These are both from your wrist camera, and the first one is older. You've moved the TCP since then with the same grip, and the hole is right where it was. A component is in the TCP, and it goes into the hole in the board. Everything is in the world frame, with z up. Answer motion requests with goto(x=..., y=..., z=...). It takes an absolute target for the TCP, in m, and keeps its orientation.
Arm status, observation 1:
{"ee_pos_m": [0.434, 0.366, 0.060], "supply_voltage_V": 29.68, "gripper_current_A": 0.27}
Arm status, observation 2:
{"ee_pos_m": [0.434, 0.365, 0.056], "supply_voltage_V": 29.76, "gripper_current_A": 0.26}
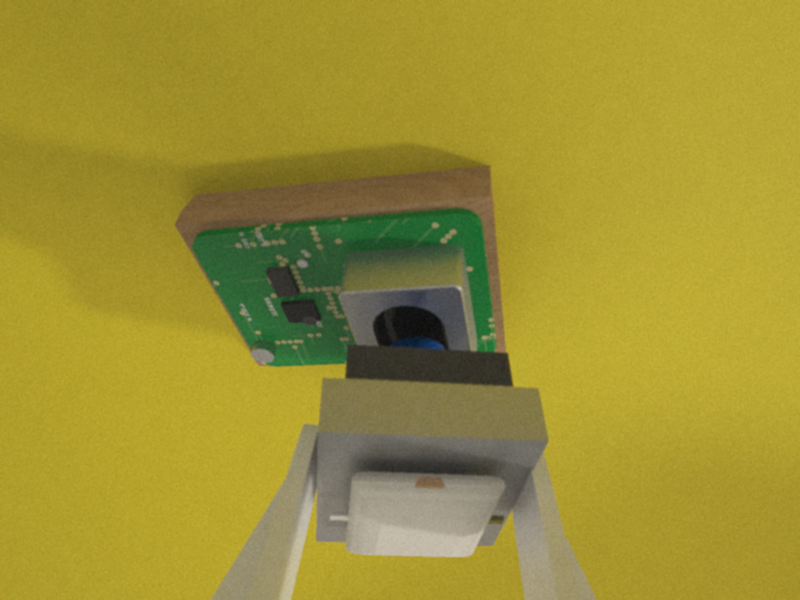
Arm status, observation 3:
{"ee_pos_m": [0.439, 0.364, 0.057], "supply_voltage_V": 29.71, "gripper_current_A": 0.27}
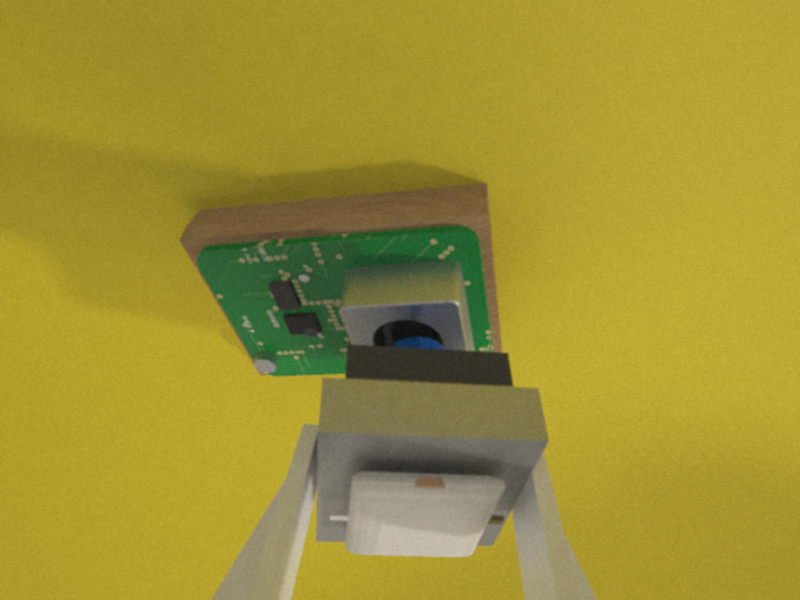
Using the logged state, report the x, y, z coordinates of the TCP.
[0.439, 0.364, 0.057]
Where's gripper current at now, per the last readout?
0.27 A
